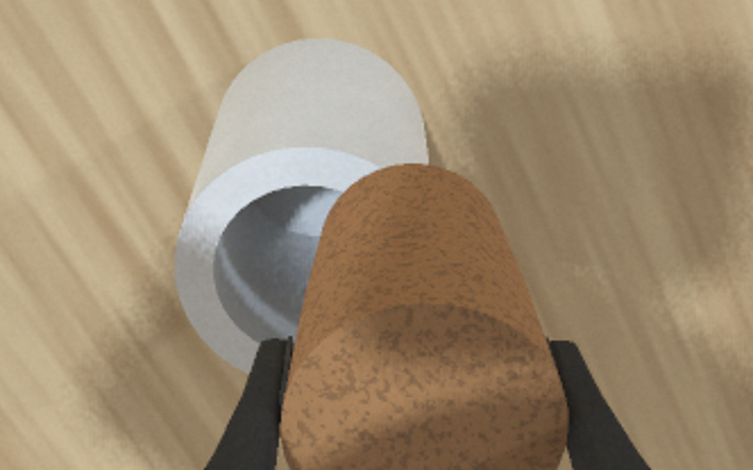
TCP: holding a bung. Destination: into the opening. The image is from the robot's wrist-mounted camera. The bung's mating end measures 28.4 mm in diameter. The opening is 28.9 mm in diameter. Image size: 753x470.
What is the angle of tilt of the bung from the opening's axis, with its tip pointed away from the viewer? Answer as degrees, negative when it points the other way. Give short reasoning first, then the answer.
Tip at (411, 250)
30 mm back along its center line: (419, 357)
If it were straight, that would be at (420, 360)
The difference has a component of 3.0 px toward the viewer
At about 7.43 px/mm, that's 3.0 / 7.43 = 0.4 mm
Its rear end leans asin(0.4 / 30) = 1° that way, so its tip points away from the viewer
So: 1
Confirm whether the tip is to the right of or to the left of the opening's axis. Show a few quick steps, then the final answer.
Tip at (411, 250), opening at (308, 274)
Gap along the axis ≈ 12.8 mm
Pushed straight in, it lands at (408, 213)
Its miss has a component of 98.9 px to the right
Scale that way ≈ 6.69 px/mm
Offset = 98.9 / 6.69 = 14.8 mm
So: right
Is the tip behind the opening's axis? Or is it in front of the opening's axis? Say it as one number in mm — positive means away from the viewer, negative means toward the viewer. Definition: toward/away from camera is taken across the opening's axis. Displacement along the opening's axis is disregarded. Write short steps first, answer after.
Tip at (411, 250), opening at (308, 274)
Gap along the axis ≈ 12.8 mm
Pushed straight in, it lands at (408, 213)
Its miss has a component of 61.9 px toward the viewer
Scale that way ≈ 6.09 px/mm
Offset = 61.9 / 6.09 = 10.2 mm
So: -10.2
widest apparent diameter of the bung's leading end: 183 px
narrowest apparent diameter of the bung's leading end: 167 px
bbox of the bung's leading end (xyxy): [320, 163, 503, 331]
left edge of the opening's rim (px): (213, 273)
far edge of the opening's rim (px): (310, 356)
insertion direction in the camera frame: [-0.02, -0.50, 0.87]
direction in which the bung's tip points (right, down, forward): [-0.01, -0.49, 0.87]
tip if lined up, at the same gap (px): (305, 314)
